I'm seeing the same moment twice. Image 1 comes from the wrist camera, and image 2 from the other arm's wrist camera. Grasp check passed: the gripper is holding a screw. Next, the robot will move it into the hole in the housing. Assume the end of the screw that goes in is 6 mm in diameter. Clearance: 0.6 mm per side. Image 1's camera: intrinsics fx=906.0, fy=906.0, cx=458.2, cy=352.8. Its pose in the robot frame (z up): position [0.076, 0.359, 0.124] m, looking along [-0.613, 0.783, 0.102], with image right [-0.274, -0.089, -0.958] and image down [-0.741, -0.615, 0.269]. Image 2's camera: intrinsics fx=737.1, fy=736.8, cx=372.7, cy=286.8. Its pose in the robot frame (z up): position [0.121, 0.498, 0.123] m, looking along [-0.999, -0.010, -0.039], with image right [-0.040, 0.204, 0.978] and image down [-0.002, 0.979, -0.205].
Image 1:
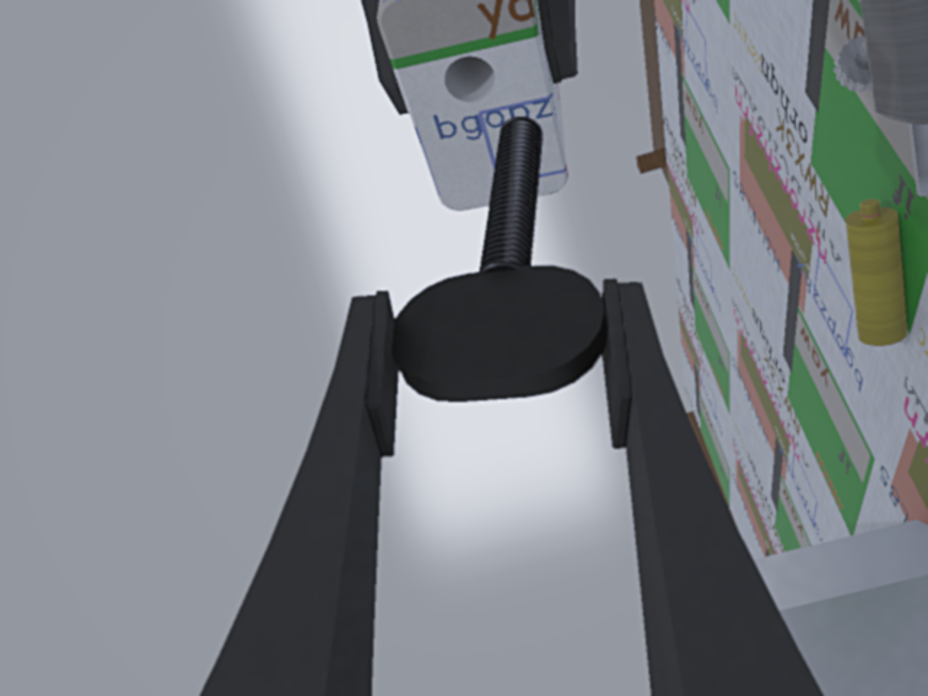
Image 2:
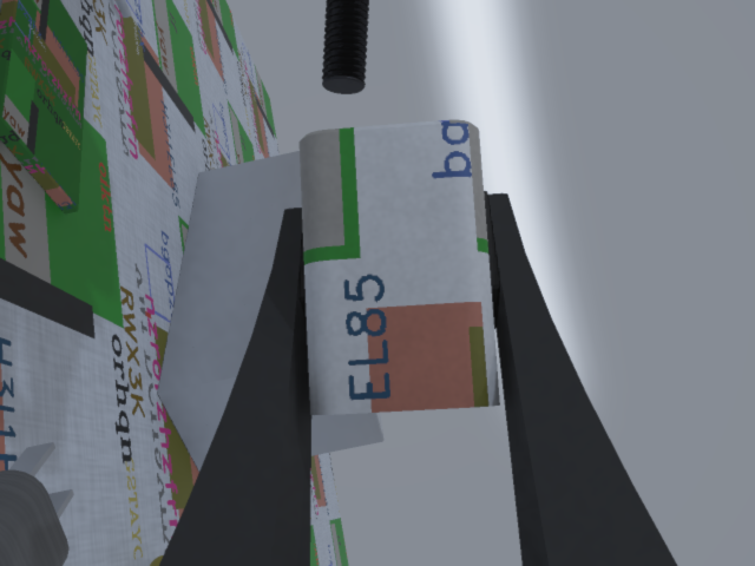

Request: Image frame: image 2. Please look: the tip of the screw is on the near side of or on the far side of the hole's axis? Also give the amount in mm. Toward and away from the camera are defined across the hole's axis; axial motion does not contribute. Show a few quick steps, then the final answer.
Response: Image 2: tip at (343, 86), hole at (395, 160)
Image 1: tip at (521, 134), hole at (469, 79)
Let g be the gap along the axis, d the offset away from image 2's camera, and s the offset to the right in image 2
s ≈ -6.2 mm
In image 2 it looks 10.2 mm out along the axis: 0.96 g - 0.3 d - 0.01 s = 10.2
In image 1 it looks 6.8 mm out along the axis: 0.51 g + 0.82 d + 0.27 s = 6.8
Solving: g = 11.5 mm, d = 3.2 mm
So: 3.2 mm to the far side
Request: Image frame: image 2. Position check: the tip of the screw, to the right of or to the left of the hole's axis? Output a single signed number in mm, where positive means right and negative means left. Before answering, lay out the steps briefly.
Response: Tip at (343, 86), hole at (395, 160)
Gap along the axis ≈ 11.6 mm
Pushed straight in, it lands at (347, 170)
Its miss has a component of 47.9 px left
Scale that way ≈ 7.7 px/mm
Offset = 47.9 / 7.7 = 6.2 mm
So: -6.2
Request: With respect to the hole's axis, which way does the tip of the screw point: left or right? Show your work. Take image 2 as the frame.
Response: Tip at (343, 86)
10 mm back along its center line: (347, 15)
If it were straight, that would be at (339, 16)
The difference has a component of 7.3 px right
At about 7.37 px/mm, that's 7.3 / 7.37 = 1.0 mm
Its tail end leans asin(1.0 / 10) = 6° that way, so its tip points left
So: Left
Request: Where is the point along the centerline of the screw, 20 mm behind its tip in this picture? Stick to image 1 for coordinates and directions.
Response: (509, 233)
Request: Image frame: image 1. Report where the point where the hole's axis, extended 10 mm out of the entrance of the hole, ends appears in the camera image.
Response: (469, 120)
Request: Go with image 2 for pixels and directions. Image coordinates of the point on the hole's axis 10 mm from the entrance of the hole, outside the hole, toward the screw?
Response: (390, 86)
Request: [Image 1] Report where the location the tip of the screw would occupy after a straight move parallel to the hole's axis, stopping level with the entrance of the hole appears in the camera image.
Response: (518, 86)
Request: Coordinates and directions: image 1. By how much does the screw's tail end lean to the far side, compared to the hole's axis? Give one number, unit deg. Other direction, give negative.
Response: 0
